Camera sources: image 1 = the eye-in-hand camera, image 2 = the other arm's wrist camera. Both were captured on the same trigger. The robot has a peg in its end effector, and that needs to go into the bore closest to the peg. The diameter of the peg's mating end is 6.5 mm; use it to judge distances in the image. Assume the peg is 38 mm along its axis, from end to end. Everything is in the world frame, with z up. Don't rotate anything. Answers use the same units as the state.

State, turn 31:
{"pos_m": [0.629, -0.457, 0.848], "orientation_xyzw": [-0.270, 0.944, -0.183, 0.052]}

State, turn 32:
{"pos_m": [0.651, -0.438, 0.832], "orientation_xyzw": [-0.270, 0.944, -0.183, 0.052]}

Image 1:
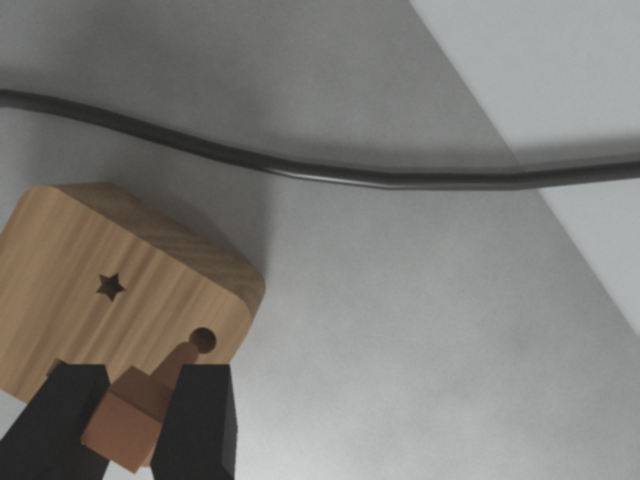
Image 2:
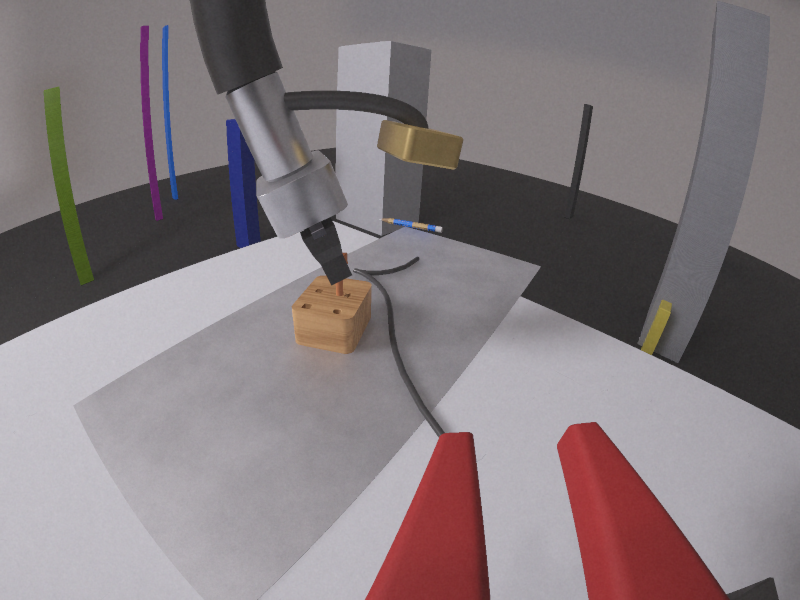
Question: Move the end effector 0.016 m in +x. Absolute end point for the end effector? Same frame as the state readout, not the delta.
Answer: [0.667, -0.438, 0.832]

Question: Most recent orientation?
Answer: [-0.270, 0.944, -0.183, 0.052]
